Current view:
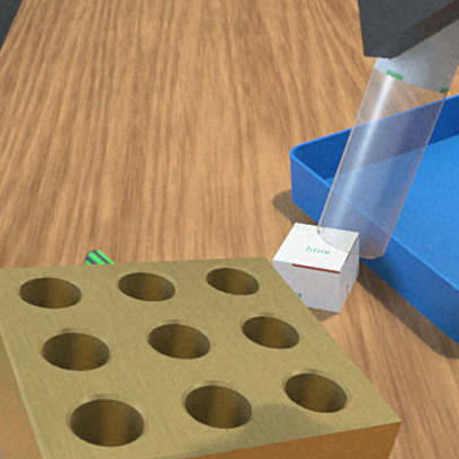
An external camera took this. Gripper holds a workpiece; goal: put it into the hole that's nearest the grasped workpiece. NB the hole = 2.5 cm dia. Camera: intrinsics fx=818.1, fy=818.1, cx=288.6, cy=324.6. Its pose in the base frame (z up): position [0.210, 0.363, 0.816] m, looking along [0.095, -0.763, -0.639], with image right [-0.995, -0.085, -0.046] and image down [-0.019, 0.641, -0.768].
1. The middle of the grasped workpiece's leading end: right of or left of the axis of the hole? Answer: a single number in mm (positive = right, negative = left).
-3.3

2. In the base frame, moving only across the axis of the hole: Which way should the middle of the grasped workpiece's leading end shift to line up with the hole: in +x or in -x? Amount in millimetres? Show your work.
Move right ≈ 3.3 mm, along [-0.97, 0.13, -0.23]
Move away from the camera ≈ 7.8 mm, along [-0.09, -0.98, -0.17]
x: 3.3 × -0.97 + 7.8 × -0.09 = -3.9 mm
=> -x, 3.9 mm

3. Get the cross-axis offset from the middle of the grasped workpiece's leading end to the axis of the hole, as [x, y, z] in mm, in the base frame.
[-3.9, -7.2, -2.1]

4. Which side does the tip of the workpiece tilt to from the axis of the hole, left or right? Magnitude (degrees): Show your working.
Tip at [349, 243]
50 mm back along its center line: [403, 99]
If it were straight, that would be at [390, 99]
The difference has a component of 12.5 px right
At about 3.25 px/mm, that's 12.5 / 3.25 = 3.8 mm
Its tail end leans asin(3.8 / 50) = 4° that way, so its tip points left
=> Left, 4°

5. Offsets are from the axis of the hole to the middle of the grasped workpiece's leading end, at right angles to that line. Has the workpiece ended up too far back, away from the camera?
No

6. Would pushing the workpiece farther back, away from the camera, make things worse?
No

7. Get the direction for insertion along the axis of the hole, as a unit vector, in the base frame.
[0.24, 0.15, -0.96]

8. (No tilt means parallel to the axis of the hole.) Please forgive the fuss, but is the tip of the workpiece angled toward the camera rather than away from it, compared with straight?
Yes

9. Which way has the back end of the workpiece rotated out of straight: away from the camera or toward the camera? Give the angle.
Away from the camera, 7°

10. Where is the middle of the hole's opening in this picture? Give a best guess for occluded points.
[316, 390]

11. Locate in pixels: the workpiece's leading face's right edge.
[379, 254]

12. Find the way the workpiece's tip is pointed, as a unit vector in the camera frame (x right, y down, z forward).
[-0.30, 0.85, 0.42]

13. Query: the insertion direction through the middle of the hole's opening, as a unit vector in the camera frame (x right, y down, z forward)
[-0.21, 0.82, 0.52]

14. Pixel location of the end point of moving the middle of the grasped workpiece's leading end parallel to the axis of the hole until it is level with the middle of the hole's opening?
[305, 399]

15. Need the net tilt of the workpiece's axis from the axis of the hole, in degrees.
8°
